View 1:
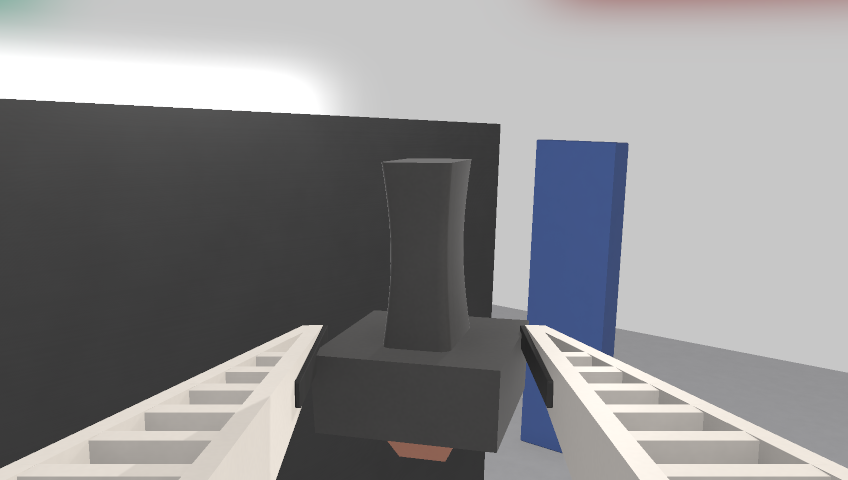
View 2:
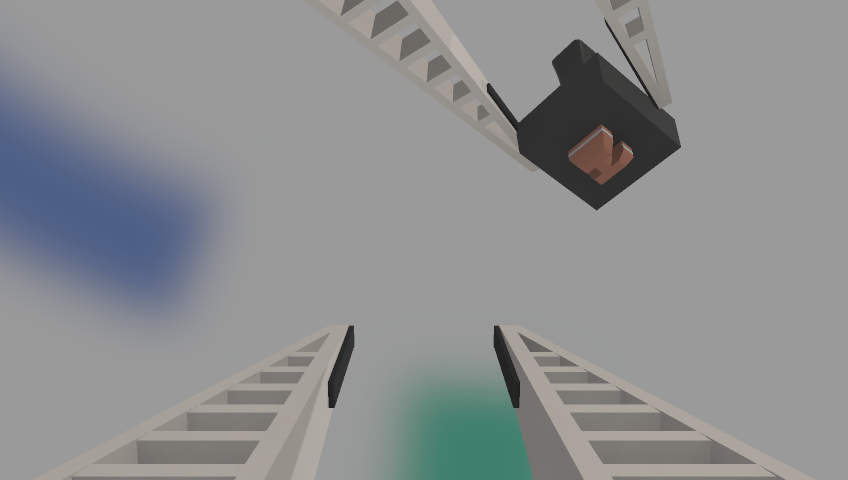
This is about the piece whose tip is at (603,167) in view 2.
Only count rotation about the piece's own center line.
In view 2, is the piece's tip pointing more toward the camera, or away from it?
Toward

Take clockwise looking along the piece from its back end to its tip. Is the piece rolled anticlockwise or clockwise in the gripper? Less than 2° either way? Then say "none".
Clockwise

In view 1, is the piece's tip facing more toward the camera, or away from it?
Away

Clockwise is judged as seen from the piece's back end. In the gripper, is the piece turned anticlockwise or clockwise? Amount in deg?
15.3° clockwise
